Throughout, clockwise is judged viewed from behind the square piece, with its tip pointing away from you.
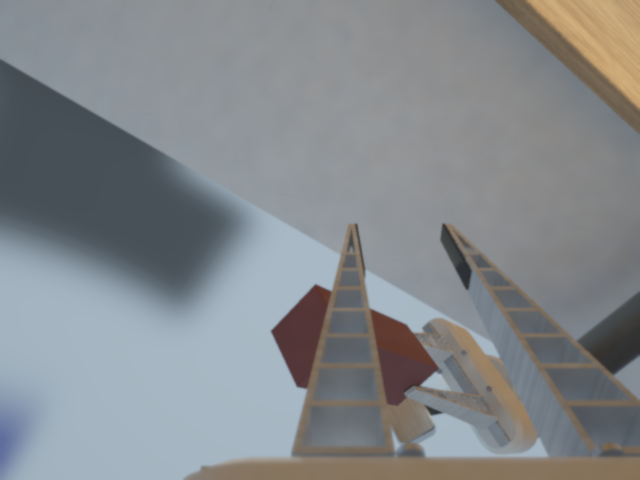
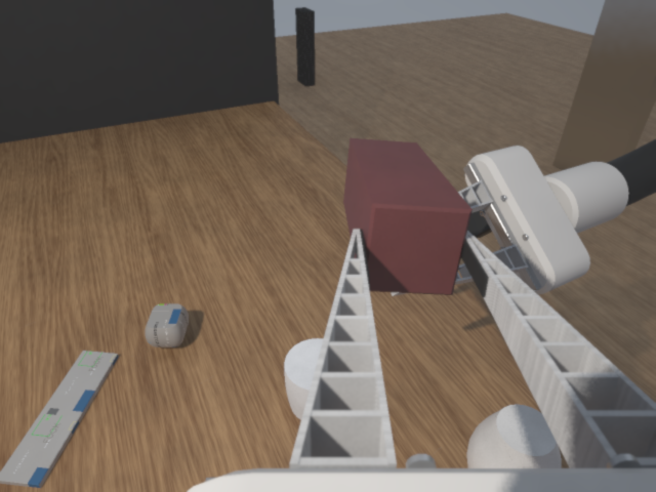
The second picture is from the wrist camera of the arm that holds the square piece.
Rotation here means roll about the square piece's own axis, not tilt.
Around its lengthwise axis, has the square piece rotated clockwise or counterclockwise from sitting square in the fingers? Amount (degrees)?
clockwise, 5 degrees

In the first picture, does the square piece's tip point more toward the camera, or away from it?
toward

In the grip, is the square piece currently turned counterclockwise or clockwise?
clockwise
